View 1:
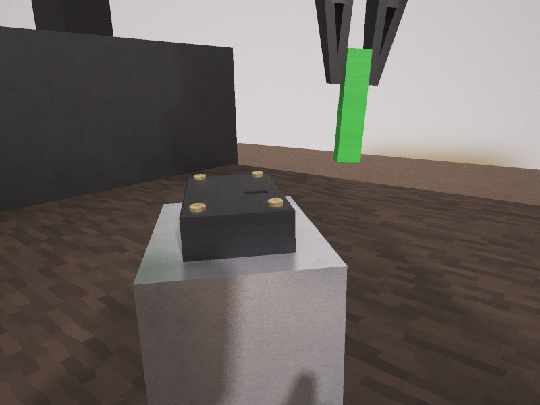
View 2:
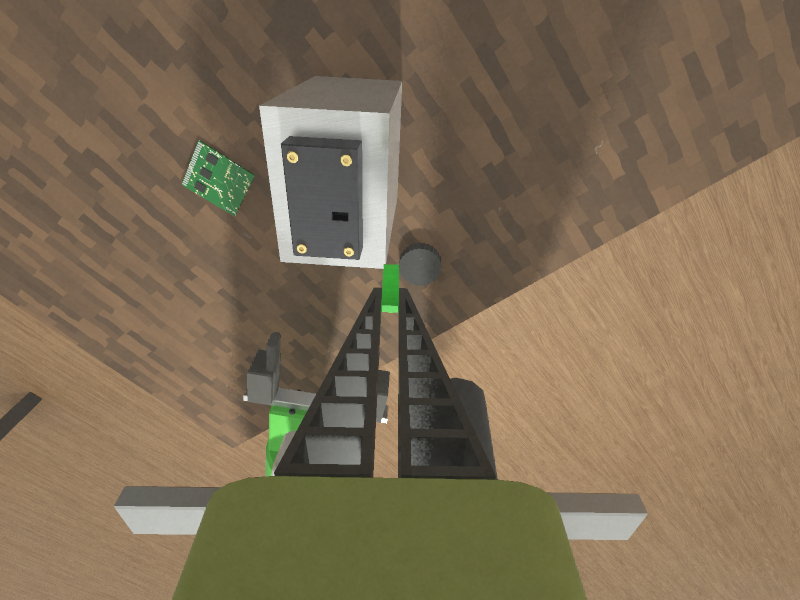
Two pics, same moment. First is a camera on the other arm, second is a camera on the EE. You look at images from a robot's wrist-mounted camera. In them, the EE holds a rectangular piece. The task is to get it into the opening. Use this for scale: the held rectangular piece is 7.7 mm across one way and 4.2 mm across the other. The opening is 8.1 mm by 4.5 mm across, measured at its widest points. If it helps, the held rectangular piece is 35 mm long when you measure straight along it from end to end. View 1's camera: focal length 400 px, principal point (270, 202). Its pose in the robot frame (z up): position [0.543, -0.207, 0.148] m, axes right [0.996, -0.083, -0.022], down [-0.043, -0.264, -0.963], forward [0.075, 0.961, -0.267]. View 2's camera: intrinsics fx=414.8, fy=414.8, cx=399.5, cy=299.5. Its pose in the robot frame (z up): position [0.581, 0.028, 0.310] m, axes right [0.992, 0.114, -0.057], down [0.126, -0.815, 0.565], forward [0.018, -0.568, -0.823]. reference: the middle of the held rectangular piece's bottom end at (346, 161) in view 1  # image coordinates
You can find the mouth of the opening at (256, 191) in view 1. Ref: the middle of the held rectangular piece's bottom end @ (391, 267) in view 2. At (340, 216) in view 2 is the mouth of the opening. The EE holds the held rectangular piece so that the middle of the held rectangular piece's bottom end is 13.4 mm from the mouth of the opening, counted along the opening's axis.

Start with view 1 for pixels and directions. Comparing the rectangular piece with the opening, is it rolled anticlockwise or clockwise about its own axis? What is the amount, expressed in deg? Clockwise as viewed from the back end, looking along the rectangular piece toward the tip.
0°

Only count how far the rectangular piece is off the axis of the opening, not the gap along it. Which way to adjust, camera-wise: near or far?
Far.

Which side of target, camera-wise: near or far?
Near.

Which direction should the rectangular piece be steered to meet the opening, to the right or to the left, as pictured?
It should be steered to the left.

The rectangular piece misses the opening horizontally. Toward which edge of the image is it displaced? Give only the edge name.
right

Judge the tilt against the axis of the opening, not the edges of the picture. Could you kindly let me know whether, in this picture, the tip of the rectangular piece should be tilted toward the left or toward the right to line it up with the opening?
The tip should be tilted toward the right.

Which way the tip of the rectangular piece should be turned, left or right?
It should be turned to the right.
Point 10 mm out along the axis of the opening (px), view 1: (255, 165)
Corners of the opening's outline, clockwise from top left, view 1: (244, 191), (265, 189), (267, 192), (245, 193)
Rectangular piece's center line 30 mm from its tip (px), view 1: (356, 65)
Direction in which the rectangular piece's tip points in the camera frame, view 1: [-0.04, 0.96, 0.29]
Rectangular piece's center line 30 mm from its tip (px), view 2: (390, 302)
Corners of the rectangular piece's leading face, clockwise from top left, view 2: (383, 263), (398, 264), (398, 271), (383, 270)
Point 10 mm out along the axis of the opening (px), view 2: (336, 224)
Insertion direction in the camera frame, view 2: [0.06, -0.57, 0.82]
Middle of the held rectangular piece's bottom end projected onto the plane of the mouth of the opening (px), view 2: (392, 255)
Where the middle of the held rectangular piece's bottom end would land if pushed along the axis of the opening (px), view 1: (345, 201)

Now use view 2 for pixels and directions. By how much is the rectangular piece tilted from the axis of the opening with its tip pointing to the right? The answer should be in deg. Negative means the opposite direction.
-4

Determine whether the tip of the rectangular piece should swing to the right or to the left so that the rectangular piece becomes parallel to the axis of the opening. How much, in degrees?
Right, 4°

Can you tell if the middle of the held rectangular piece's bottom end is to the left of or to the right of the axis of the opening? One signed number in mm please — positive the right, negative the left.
32.0

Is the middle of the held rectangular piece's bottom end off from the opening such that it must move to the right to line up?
No
